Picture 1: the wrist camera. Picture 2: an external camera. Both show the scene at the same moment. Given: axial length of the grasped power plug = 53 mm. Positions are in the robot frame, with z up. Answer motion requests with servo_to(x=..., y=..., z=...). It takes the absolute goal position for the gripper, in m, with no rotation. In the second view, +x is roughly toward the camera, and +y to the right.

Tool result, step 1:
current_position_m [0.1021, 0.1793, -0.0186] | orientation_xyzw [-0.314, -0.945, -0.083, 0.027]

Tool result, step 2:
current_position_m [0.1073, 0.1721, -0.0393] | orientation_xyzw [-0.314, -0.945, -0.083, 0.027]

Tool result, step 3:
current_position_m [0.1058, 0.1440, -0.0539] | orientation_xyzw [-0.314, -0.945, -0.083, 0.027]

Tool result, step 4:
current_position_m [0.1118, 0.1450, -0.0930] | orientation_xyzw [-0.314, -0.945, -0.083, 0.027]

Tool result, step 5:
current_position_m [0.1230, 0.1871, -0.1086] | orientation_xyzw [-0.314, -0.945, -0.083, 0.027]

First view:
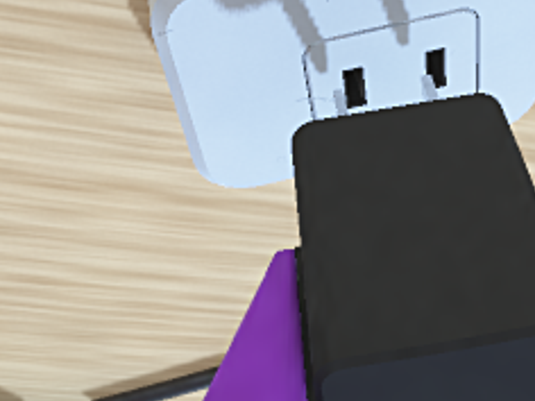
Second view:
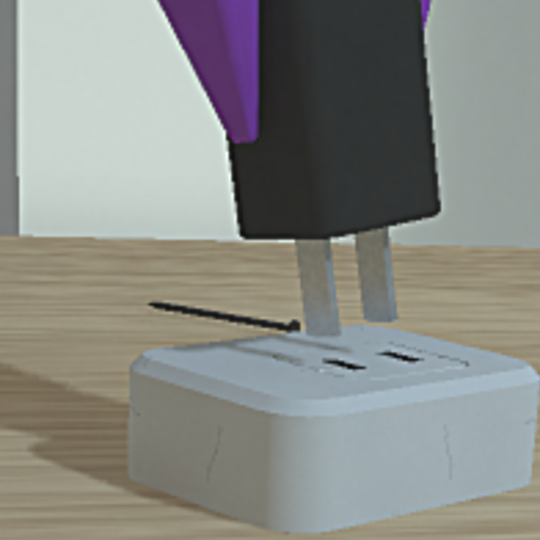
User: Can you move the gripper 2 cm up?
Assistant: servo_to(x=0.1230, y=0.1871, z=-0.0886)

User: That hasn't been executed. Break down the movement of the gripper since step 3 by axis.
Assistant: [0.0172, 0.0431, -0.0547]

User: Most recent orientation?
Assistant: [-0.314, -0.945, -0.083, 0.027]
